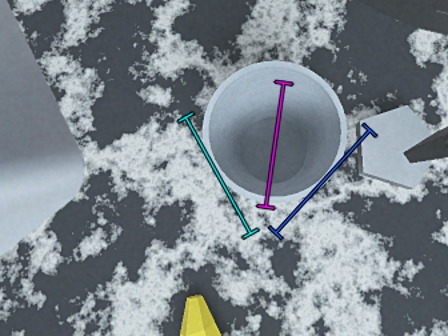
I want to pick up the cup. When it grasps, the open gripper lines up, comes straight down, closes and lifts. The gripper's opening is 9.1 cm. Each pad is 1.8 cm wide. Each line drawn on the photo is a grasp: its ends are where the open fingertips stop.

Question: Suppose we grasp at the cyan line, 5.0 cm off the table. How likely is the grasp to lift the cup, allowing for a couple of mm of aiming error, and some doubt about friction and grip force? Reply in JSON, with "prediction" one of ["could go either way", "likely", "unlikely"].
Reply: {"prediction": "unlikely"}
